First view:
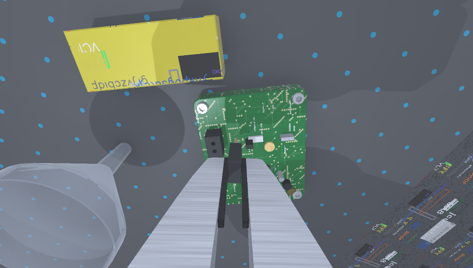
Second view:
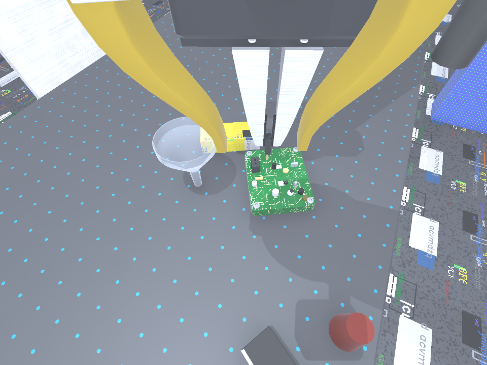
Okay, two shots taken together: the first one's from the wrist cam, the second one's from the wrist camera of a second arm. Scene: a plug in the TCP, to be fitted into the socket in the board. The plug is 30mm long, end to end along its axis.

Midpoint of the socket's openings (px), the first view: (213, 147)
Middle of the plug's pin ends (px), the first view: (236, 144)
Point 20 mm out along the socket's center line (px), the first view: (209, 167)
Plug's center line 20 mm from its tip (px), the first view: (235, 161)
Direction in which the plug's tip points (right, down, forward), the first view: [0.01, -0.38, 0.93]
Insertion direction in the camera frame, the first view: [0.00, -0.43, 0.90]
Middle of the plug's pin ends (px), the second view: (267, 157)
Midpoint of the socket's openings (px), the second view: (255, 161)
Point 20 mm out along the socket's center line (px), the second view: (255, 149)
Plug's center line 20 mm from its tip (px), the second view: (268, 144)
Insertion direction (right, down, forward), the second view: [0.02, 0.57, 0.82]
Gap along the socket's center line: 1.9 mm
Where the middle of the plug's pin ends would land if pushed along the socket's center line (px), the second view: (267, 159)
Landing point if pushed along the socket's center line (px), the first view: (236, 142)
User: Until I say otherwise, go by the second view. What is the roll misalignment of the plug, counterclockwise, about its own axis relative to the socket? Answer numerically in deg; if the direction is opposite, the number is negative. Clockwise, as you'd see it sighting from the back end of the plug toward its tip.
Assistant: -8
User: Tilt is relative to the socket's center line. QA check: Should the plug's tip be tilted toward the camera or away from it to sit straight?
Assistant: The tip should be tilted 4° away from the camera.
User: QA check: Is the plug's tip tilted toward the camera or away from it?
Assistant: The tip is tilted 4° toward the camera.
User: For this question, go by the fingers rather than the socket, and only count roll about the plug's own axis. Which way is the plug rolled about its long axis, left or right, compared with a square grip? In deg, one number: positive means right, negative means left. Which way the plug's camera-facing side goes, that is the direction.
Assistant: 0
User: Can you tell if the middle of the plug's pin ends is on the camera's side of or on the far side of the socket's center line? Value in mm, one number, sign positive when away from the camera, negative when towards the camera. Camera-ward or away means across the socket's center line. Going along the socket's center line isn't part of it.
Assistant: 4.3
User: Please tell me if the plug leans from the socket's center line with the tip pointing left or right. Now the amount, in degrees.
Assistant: 1° right
